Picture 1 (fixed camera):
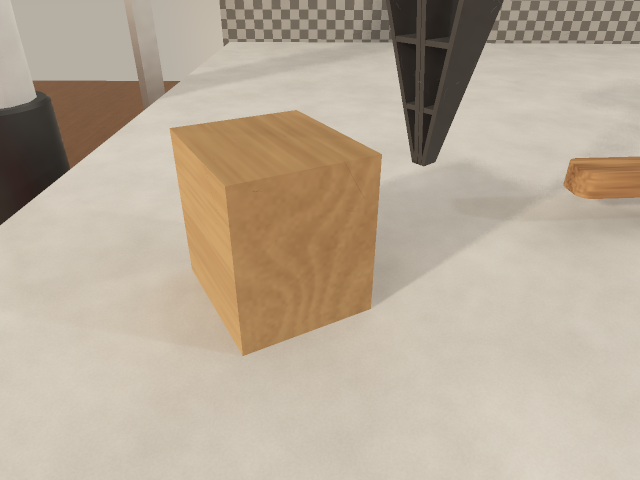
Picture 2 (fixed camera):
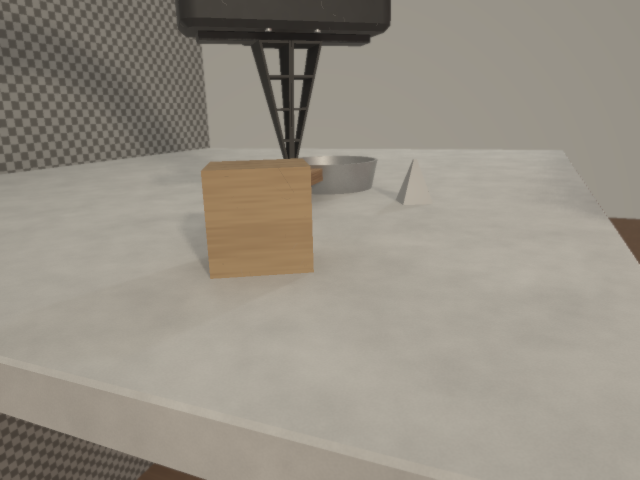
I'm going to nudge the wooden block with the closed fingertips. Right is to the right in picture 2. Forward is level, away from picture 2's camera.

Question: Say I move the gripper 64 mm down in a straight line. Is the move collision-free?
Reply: No
